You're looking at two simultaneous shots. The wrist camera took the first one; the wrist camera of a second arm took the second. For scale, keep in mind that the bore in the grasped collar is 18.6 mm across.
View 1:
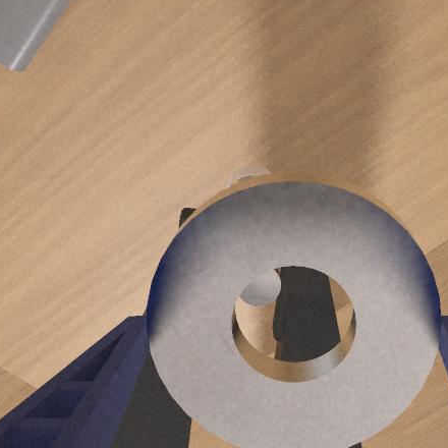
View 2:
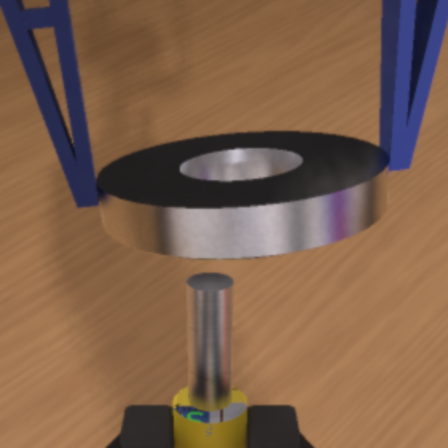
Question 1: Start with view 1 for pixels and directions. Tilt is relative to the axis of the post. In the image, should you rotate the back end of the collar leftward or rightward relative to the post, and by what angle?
Rightward, 4°
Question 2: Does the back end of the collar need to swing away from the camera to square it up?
Yes
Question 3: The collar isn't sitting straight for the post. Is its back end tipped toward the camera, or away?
Toward
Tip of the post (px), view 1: [258, 285]
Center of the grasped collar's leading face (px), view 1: [294, 307]
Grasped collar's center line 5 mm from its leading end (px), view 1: [293, 320]
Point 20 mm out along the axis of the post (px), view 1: [261, 334]
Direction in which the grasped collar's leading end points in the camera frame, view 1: [0.00, -0.24, 0.97]
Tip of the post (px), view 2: [210, 281]
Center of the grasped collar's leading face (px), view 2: [243, 208]
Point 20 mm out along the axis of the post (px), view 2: [210, 157]
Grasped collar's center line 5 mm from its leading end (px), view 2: [241, 176]
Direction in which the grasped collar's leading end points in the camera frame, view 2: [0.08, 0.87, 0.49]
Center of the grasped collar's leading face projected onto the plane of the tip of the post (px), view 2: [241, 278]
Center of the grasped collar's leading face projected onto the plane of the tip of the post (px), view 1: [289, 281]
